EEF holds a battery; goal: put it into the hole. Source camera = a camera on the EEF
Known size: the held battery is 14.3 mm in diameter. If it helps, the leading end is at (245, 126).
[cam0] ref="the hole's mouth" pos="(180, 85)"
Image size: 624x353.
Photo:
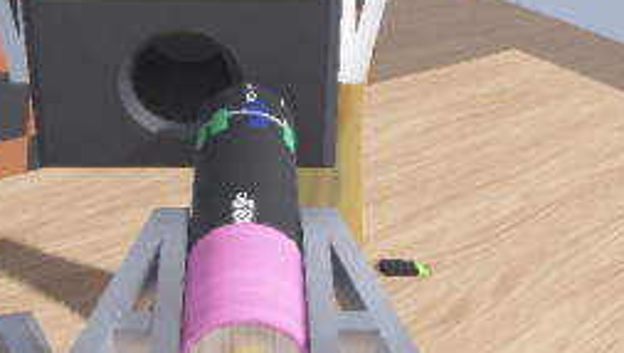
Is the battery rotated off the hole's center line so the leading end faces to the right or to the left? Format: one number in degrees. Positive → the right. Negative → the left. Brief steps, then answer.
Leading end at (245, 126)
30 mm back along its center line: (245, 253)
If it were straight, that would be at (245, 253)
The difference has a component of 0.0 px to the left
At about 8.0 px/mm, that's 0.0 / 8.0 = 0.0 mm
Its rear end leans asin(0.0 / 30) = 0° that way
So: 0
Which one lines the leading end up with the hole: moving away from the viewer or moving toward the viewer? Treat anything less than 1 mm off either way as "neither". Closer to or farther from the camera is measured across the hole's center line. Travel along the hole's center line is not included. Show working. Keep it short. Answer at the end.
Leading end at (245, 126), hole at (180, 85)
Gap along the axis ≈ 0.2 mm
Pushed straight in, it lands at (245, 125)
Its miss has a component of 36.6 px away from the viewer
Scale that way ≈ 5.88 px/mm
Offset = 36.6 / 5.88 = 6.2 mm
So: toward
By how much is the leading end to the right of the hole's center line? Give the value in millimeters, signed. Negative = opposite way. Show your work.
Leading end at (245, 126), hole at (180, 85)
Gap along the axis ≈ 0.2 mm
Pushed straight in, it lands at (245, 125)
Its miss has a component of 66.2 px to the right
Scale that way ≈ 6.86 px/mm
Offset = 66.2 / 6.86 = 9.7 mm
So: +9.7
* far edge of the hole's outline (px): (179, 128)
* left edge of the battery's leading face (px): (196, 123)
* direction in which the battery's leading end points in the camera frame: [0.02, -0.56, 0.83]
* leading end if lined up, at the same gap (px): (180, 86)
